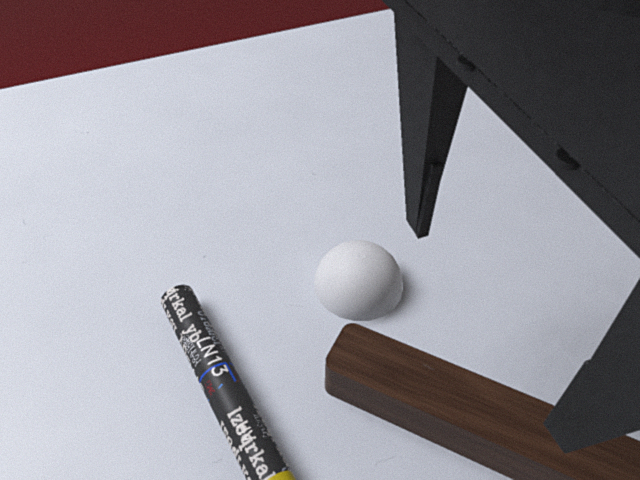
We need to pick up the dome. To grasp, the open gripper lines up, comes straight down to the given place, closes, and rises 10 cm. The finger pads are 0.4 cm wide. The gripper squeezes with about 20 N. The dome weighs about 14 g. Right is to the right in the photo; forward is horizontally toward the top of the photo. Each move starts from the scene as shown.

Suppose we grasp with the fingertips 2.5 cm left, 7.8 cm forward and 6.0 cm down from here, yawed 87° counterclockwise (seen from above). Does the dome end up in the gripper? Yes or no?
No

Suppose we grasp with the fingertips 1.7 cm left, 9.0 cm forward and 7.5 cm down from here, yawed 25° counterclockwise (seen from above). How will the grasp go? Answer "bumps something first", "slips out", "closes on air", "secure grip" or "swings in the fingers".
slips out
